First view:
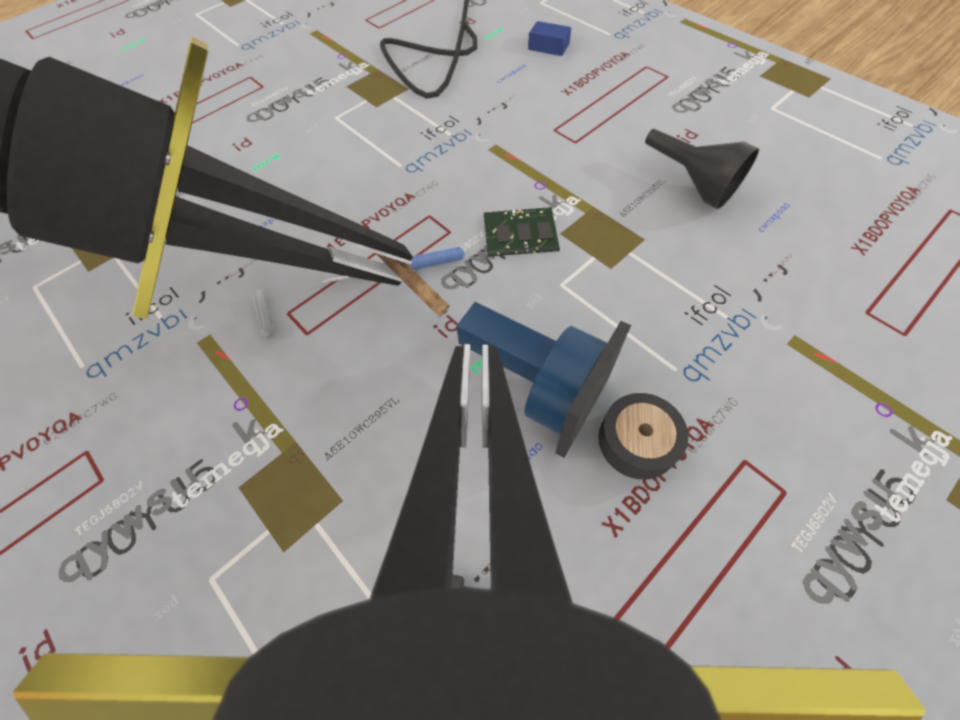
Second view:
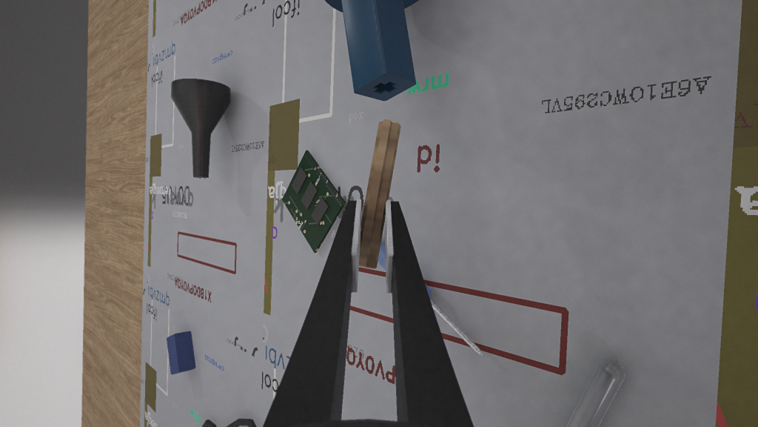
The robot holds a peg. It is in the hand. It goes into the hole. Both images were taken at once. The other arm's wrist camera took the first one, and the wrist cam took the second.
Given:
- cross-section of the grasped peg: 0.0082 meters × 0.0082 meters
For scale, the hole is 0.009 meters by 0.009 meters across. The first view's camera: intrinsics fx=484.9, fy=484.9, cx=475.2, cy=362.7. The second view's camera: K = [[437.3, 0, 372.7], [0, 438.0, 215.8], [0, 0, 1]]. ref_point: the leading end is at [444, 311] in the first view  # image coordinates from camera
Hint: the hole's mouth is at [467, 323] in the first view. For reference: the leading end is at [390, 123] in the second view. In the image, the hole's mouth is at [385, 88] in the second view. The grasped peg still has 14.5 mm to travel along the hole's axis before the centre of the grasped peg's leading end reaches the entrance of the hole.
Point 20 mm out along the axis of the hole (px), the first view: [436, 307]
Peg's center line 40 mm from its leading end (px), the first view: [395, 263]
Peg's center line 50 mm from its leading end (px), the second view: [368, 248]
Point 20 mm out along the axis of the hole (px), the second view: [392, 136]
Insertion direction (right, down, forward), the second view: [-0.14, -0.98, 0.15]
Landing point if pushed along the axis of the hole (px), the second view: [385, 88]
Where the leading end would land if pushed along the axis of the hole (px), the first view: [467, 322]
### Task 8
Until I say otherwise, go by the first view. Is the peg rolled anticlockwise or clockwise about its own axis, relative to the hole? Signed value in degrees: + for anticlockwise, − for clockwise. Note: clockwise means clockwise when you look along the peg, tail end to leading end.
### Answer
-28
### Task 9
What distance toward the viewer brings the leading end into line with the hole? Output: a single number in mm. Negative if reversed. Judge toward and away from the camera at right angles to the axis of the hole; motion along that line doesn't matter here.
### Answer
0.2
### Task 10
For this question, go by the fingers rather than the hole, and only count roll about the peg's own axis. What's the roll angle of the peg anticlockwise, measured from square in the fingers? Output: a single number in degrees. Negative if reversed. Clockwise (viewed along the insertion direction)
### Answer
19
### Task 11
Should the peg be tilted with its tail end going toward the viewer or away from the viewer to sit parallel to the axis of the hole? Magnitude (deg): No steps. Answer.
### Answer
Away, 4°
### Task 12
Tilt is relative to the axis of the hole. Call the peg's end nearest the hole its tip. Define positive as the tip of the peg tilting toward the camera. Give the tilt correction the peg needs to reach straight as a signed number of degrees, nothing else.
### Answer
4
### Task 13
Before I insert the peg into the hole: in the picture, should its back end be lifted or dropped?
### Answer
Dropped
